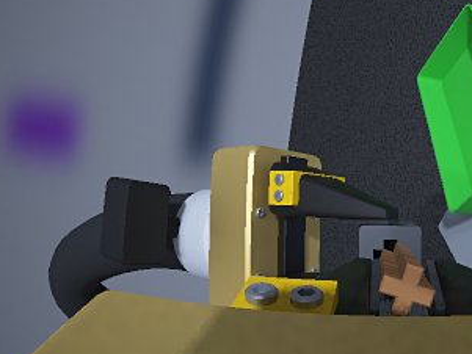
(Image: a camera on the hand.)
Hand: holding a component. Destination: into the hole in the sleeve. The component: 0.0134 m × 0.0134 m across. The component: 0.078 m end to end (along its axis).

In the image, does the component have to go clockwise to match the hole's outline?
No.
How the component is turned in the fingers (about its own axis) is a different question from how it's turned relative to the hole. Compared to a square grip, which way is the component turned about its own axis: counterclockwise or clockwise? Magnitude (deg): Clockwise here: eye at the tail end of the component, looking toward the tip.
17 degrees clockwise
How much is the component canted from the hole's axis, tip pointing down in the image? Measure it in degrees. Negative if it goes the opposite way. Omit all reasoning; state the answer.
0
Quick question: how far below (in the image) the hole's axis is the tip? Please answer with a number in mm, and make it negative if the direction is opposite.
0
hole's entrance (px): (390, 256)
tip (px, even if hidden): (396, 258)
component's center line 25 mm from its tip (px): (398, 265)
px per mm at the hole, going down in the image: 2.2
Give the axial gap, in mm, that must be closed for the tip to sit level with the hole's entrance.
Unclear from nearly end-on: roughly 1 to 21 mm. A look from the side would settle it.
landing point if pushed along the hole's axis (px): (395, 256)
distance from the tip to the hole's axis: 3 mm
